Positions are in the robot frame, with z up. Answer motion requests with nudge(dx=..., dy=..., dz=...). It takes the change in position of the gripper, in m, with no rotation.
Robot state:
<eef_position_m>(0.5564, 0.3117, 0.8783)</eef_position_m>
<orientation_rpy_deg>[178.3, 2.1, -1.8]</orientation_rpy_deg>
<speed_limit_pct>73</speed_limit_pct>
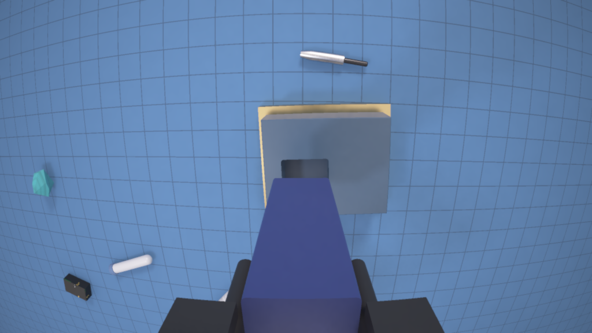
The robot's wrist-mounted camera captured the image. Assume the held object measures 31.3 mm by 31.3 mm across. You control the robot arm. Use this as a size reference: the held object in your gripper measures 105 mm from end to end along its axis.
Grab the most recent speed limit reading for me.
73%
